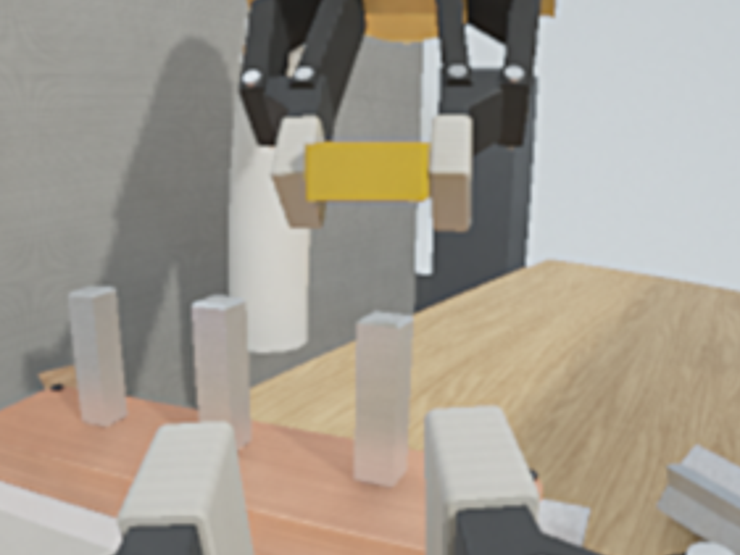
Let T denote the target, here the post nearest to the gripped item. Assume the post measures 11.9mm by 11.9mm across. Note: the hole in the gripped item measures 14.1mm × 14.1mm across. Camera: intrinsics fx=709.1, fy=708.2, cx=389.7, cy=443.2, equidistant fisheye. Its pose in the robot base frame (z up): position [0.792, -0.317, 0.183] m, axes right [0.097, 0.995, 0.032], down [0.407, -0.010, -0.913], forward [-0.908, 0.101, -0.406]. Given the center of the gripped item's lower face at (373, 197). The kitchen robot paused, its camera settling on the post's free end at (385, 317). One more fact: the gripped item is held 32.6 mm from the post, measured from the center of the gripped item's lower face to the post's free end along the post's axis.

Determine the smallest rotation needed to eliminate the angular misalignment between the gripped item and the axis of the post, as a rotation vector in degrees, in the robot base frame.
[-2, 0, 0]
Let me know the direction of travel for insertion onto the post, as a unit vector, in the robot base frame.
[0.00, 0.00, -1.00]
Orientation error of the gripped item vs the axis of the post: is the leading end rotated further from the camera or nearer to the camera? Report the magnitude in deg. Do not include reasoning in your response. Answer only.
0°
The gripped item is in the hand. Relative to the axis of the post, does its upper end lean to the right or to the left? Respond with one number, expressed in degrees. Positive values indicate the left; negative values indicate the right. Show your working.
Leading end at (373, 197)
10 mm back along its center line: (373, 159)
If it were straight, that would be at (374, 159)
The difference has a component of 1.2 px to the left
At about 3.94 px/mm, that's 1.2 / 3.94 = 0.3 mm
Its upper end leans asin(0.3 / 10) = 2° that way, so its leading end points to the right
Answer: 2
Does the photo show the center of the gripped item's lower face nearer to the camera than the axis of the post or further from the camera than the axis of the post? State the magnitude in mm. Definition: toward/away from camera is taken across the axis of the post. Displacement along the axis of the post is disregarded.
Can't tell exactly from this view: somewhere between 11.0 mm nearer and 2.0 mm further. A closer look or another angle would help.
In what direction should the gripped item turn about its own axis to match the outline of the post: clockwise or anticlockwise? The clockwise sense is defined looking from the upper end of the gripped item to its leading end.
Clockwise
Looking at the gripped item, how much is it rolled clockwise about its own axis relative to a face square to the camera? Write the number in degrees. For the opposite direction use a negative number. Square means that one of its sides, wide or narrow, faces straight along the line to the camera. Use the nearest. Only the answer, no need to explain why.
8
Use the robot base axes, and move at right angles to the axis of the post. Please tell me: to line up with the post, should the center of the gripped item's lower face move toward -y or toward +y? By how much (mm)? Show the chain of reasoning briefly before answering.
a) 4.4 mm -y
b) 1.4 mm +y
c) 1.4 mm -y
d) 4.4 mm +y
Move to the right ≈ 4.2 mm, along [0.09, 1.00, 0.00]
Move further from the camera ≈ 2.1 mm, along [-1.00, 0.09, 0.00]
y: 4.2 × 1.0 + 2.1 × 0.09 = 4.4 mm
Answer: d
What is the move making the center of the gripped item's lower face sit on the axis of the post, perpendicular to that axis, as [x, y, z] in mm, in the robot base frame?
[-1.7, 4.3, 0.0]
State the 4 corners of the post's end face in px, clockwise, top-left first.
(361, 319), (375, 311), (409, 315), (396, 323)
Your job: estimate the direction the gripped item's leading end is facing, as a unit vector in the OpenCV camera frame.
[0.00, 0.91, 0.40]
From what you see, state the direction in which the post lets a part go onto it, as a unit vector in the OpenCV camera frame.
[-0.03, 0.91, 0.41]
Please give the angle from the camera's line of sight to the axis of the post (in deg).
76°
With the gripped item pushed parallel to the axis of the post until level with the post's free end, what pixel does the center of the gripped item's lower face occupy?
(370, 319)
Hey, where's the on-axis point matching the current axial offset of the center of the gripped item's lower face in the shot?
(389, 197)
